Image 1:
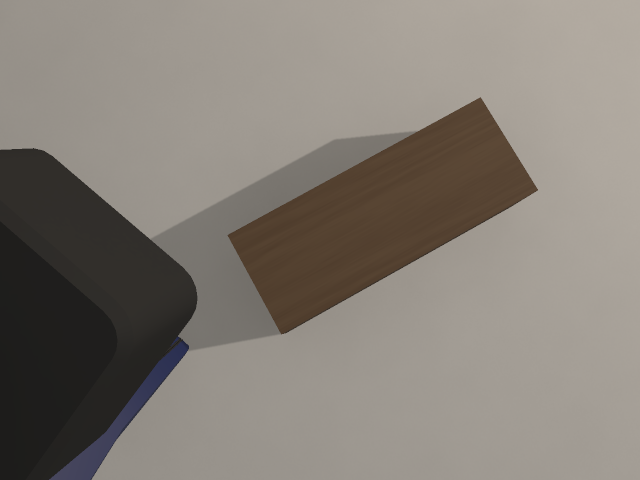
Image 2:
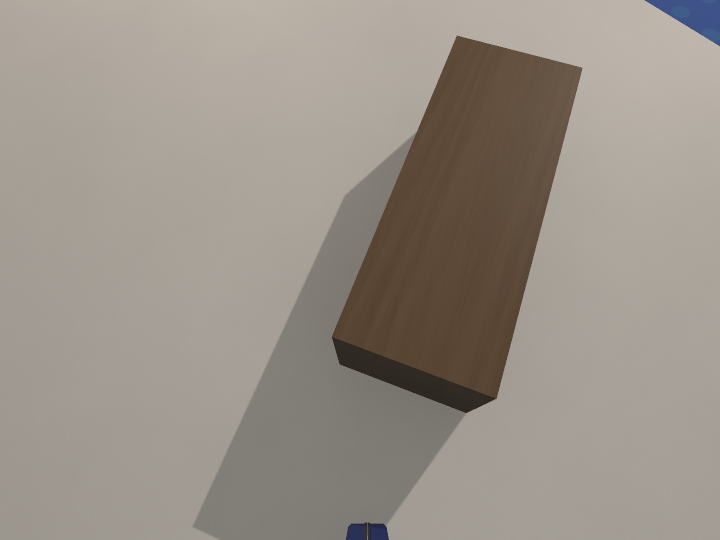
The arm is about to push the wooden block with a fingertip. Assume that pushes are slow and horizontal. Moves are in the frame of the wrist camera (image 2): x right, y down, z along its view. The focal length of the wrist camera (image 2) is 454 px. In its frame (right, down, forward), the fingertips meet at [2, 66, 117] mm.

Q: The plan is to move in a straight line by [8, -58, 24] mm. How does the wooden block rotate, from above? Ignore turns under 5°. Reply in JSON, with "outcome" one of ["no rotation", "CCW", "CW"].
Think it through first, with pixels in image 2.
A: The push goes from [367, 528] to [391, 296].
In image 2, it goes mostly up.
The center of mass is at [461, 215]. Projected to the push's height, it's at [456, 227].
The push's line passes left of the center of mass.
Pushing up, left of the center of mass, turns it clockwise.
Answer: {"outcome": "CW"}

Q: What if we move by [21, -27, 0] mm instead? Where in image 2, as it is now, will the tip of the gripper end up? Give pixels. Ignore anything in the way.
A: [450, 423]
